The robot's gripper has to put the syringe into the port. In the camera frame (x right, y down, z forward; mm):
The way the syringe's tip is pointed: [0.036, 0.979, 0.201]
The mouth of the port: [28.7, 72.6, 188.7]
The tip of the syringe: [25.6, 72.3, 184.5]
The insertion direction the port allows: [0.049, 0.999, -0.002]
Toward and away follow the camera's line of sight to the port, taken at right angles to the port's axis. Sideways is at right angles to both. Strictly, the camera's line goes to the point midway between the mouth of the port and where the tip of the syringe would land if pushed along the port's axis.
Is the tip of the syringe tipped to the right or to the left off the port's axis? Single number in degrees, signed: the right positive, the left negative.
-2
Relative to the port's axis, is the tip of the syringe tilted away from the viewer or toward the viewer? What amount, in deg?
Away, 12°
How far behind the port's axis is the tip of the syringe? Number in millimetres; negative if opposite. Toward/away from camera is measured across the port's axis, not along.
-4.5
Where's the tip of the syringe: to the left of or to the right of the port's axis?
Left
